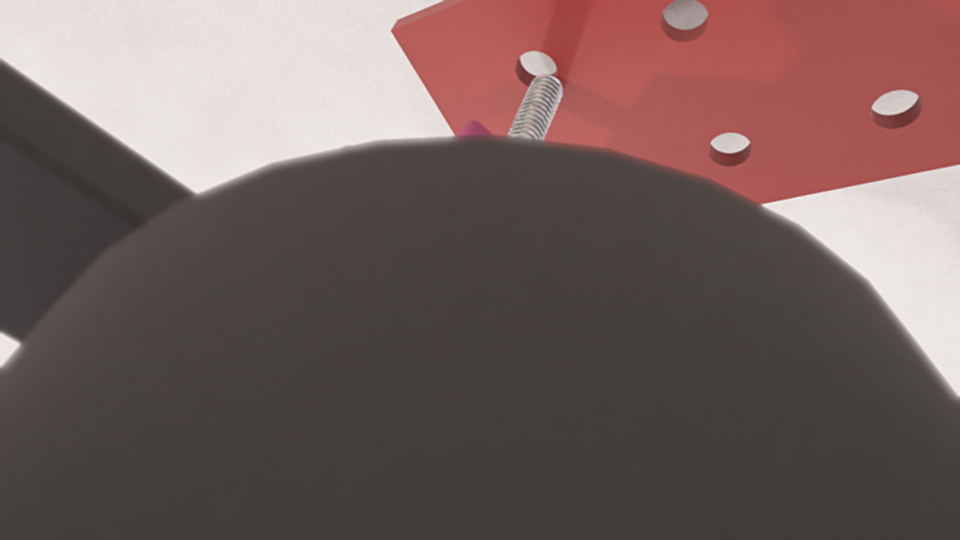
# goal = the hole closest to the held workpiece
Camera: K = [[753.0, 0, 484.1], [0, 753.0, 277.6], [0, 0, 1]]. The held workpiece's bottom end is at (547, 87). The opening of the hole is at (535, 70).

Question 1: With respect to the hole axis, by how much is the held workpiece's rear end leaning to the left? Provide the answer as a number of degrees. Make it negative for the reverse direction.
+3

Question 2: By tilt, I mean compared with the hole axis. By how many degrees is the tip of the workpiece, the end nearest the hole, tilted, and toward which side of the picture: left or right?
3° to the right

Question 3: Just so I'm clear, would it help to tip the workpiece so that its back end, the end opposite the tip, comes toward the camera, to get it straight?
Yes

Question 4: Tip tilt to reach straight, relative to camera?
2° away from the camera.

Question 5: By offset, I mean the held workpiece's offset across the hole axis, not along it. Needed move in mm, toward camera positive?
2.0 mm

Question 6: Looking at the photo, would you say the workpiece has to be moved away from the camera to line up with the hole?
No
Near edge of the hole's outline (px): (541, 52)
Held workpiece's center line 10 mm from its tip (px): (529, 127)
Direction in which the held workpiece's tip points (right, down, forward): [0.30, -0.72, 0.63]

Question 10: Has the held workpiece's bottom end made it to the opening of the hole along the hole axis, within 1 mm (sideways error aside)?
Yes
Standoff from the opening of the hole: 0.3 mm
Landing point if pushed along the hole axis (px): (547, 86)
